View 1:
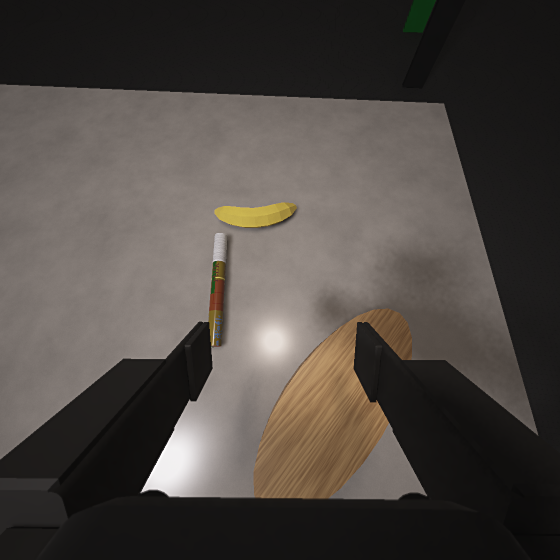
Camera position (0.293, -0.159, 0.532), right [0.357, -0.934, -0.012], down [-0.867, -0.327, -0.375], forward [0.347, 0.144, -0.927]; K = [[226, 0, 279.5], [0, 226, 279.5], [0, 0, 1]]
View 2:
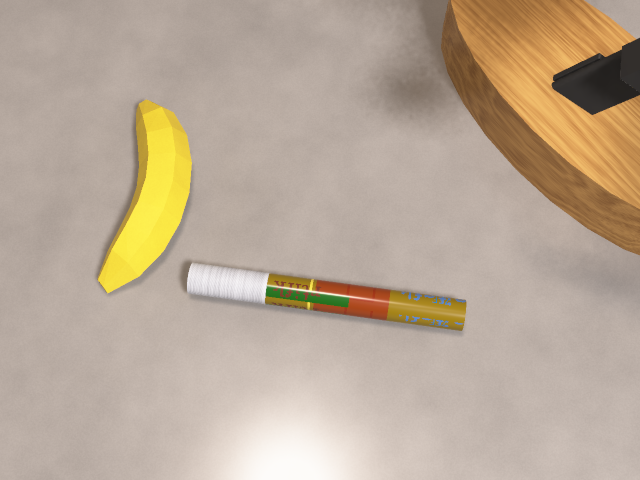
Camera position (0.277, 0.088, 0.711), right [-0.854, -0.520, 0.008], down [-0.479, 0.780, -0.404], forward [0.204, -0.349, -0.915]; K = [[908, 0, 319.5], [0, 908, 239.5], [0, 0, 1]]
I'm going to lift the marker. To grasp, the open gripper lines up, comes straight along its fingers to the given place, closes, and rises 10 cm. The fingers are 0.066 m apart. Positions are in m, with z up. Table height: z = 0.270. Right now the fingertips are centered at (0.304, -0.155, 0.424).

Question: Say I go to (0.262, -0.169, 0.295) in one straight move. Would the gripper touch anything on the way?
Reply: Yes
